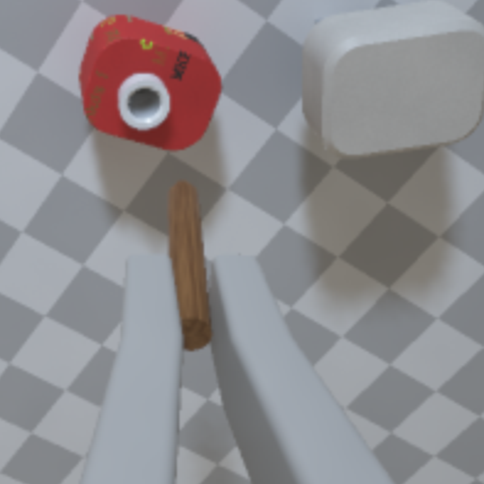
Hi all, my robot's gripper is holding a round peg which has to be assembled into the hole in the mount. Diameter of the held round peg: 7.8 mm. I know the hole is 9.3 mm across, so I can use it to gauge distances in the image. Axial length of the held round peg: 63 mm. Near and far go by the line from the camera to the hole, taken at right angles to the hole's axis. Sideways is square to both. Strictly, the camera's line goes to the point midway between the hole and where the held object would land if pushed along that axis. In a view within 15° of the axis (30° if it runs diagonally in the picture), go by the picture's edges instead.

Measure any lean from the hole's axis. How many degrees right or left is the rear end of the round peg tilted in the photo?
7° left.
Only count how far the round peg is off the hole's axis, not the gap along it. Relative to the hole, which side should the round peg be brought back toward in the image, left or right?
Left
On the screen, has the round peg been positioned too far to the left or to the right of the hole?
It has been positioned too far to the right.
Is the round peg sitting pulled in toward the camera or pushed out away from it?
Pushed out away from the camera, 9 mm.
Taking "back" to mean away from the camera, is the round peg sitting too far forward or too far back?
too far back
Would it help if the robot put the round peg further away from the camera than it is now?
No
